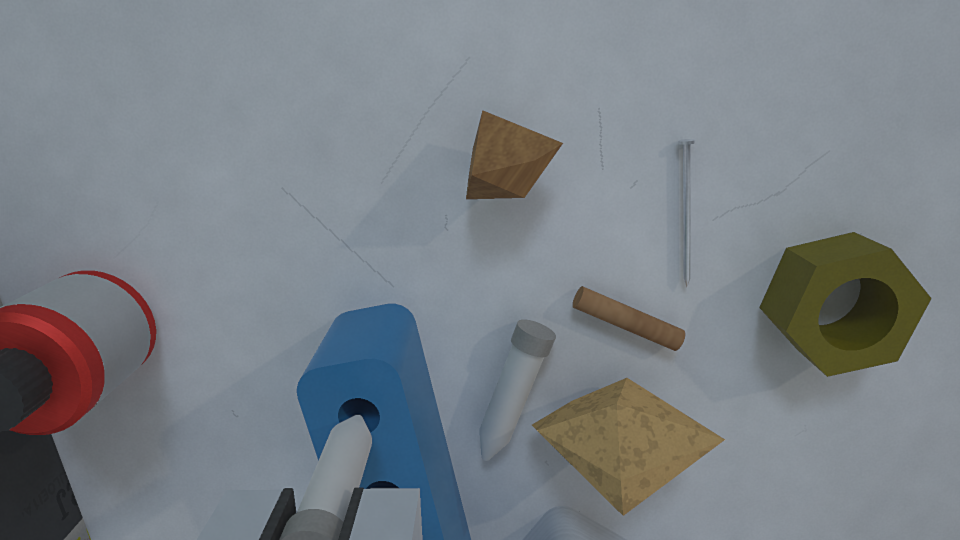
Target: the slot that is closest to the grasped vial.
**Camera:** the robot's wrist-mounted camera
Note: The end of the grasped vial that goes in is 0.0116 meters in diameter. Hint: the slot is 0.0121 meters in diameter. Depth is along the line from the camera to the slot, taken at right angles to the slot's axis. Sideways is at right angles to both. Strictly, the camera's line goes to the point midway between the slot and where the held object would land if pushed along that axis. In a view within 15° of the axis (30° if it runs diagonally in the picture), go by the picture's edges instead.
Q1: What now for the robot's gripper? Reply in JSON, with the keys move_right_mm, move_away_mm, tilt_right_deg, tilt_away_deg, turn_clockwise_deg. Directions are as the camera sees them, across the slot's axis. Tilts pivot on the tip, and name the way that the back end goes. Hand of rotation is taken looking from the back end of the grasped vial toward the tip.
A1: {"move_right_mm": 0.0, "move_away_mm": 0.1, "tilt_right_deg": 0, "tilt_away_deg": 0, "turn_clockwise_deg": 0}
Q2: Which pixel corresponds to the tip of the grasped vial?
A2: (358, 419)
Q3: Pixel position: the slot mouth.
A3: (358, 416)
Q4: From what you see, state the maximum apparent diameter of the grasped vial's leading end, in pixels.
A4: 10 px
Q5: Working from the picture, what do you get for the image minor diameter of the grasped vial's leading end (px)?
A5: 9 px
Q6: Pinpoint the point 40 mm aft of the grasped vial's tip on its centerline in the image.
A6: (324, 514)
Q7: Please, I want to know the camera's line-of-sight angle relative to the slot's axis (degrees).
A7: 33°
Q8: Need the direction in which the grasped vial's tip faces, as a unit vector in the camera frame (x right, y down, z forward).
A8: [0.01, -0.31, 0.95]
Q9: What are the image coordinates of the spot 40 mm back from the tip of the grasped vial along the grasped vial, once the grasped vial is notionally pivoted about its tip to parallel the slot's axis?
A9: (324, 514)
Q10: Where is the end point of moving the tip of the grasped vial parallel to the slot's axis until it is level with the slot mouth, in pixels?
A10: (359, 416)
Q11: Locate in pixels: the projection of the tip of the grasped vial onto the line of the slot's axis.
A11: (357, 419)
